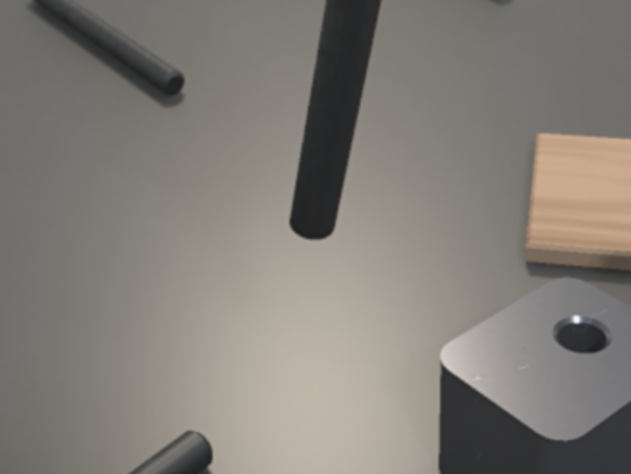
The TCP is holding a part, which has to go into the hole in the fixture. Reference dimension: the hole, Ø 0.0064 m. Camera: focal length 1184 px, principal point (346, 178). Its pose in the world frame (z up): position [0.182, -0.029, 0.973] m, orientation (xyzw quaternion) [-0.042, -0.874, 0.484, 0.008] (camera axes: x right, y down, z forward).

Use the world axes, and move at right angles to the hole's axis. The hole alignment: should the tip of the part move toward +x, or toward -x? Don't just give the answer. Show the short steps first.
Move to the right ≈ 33.8 mm, along [-0.99, 0.17, 0.00]
Move away from the viewer ≈ 4.2 mm, along [-0.17, -0.99, 0.00]
x: 33.8 × -0.99 + 4.2 × -0.17 = -34.2 mm
Final answer: -x
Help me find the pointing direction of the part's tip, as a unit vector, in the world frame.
[0.16, -0.21, -0.96]
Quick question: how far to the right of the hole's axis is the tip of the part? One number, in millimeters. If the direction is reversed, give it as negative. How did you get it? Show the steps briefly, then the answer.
Tip at (311, 227), hole at (582, 334)
Gap along the axis ≈ 18.4 mm
Pushed straight in, it lands at (317, 346)
Its miss has a component of 264.4 px to the left
Scale that way ≈ 7.82 px/mm
Offset = 264.4 / 7.82 = 33.8 mm
Final answer: -33.8
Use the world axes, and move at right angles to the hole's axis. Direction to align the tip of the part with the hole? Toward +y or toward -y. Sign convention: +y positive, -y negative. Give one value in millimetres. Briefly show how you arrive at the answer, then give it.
Move to the right ≈ 33.8 mm, along [-0.99, 0.17, 0.00]
Move away from the viewer ≈ 4.2 mm, along [-0.17, -0.99, 0.00]
y: 33.8 × 0.17 + 4.2 × -0.99 = 1.6 mm
Final answer: 1.6
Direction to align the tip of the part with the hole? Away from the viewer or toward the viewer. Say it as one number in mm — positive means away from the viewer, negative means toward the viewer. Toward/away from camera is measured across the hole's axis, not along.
4.2
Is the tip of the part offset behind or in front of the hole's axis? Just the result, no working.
In front
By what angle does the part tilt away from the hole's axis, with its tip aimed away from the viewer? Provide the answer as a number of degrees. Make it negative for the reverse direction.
11
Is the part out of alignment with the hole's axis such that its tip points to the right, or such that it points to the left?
Left
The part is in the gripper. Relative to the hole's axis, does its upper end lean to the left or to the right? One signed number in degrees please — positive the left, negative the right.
-11
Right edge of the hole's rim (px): (607, 335)
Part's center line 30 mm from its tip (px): (348, 27)
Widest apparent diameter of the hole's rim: 51 px
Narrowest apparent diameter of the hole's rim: 31 px
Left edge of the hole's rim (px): (557, 333)
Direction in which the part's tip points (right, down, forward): [-0.15, 0.72, 0.68]
